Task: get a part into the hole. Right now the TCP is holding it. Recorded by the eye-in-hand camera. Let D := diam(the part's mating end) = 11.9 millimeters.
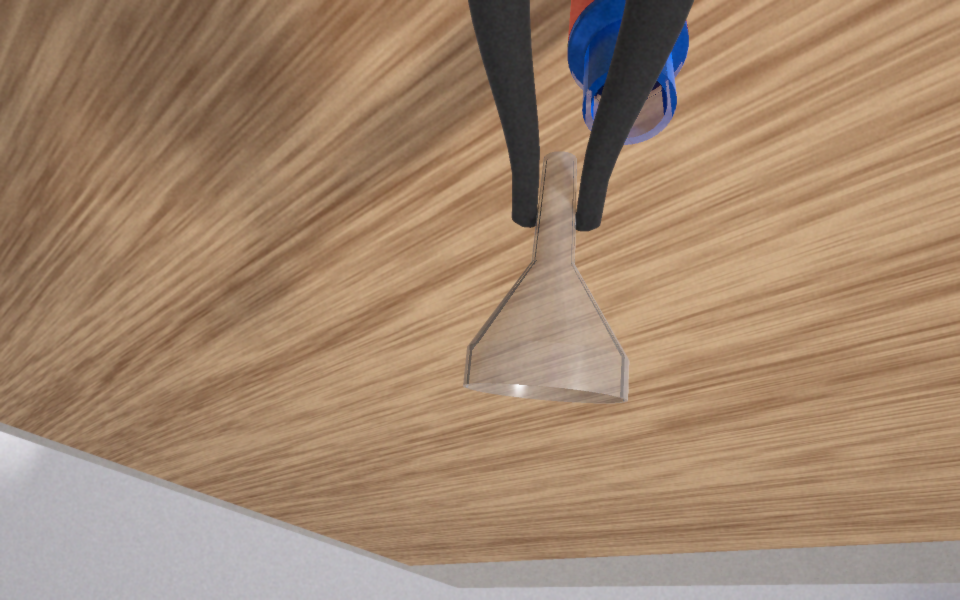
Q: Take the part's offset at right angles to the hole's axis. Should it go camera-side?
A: Yes.
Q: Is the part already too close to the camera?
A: No
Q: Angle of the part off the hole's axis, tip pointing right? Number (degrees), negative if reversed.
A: 2
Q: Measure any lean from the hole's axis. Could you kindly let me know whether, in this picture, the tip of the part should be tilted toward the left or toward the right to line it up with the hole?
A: The tip should be tilted toward the left.
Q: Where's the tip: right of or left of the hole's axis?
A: left
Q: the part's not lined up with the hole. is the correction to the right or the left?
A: to the right
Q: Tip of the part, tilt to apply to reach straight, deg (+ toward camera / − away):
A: -23°
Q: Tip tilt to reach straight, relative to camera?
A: 23° away from the camera.
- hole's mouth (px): (628, 107)
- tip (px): (560, 159)
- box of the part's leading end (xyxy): [543, 151, 576, 167]
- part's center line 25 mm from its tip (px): (554, 242)
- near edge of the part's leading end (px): (559, 151)
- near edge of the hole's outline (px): (631, 73)
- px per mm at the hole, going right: 3.9
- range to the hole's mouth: 16.2 cm
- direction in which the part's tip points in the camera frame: [0.10, -0.97, 0.24]
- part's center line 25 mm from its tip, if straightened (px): (555, 222)
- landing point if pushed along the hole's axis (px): (560, 151)
